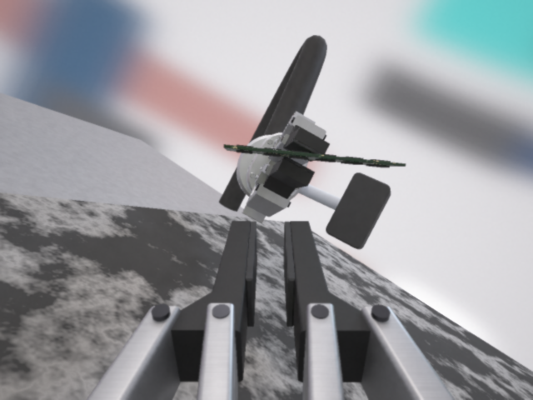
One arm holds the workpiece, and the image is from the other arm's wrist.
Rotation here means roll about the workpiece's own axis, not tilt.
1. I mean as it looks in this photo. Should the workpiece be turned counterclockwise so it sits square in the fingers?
No
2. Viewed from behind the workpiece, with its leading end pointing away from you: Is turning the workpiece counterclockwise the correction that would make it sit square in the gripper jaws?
Yes
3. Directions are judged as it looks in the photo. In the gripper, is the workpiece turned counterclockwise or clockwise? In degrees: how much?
Counterclockwise, 22°
